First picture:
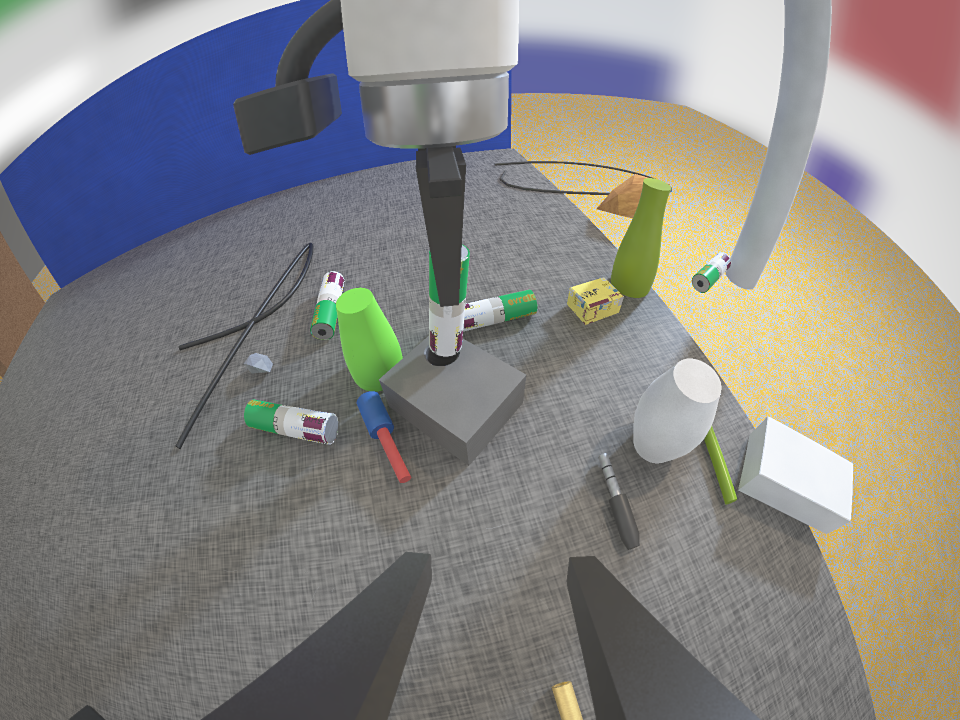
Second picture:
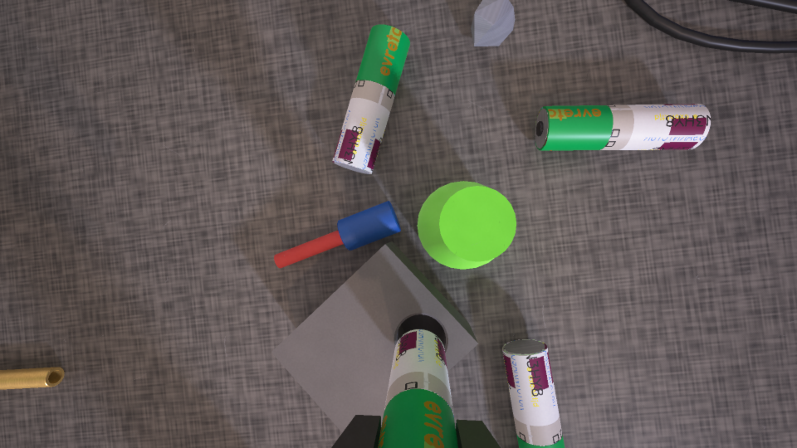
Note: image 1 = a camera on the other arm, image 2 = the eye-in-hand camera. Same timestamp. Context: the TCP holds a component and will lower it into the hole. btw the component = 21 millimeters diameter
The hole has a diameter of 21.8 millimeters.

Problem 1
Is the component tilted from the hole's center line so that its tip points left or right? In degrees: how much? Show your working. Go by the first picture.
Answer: Tip at [445, 344]
20 mm back along its center line: [446, 321]
If it were straight, that would be at [442, 322]
The difference has a component of 3.9 px right
At about 1.66 px/mm, that's 3.9 / 1.66 = 2.3 mm
Its rear end leans asin(2.3 / 20) = 7° that way, so its tip points left
Answer: Left, 7°
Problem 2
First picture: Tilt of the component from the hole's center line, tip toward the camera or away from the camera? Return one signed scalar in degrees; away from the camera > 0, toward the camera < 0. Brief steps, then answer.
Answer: If it were straight, the component would be seen about 43° from end-on
It's seen about 43° from end-on
Its rear end leans 43 - 43 = 0°
Answer: 0
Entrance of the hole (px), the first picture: [441, 352]
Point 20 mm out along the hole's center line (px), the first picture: [438, 331]
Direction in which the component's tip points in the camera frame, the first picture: [-0.09, 0.66, 0.75]
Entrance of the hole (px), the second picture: [421, 339]
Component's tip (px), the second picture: [419, 353]
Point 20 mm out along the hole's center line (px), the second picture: [420, 357]
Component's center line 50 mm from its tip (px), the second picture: [418, 443]
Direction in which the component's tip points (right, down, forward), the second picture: [0.07, -0.10, 0.99]
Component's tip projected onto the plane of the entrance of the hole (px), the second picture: [420, 346]
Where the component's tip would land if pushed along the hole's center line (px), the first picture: [446, 352]
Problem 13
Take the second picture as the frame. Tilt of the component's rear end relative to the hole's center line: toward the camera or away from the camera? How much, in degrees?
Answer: Away, 7°
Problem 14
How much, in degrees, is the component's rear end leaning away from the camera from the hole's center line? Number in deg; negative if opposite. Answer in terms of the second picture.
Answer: +7
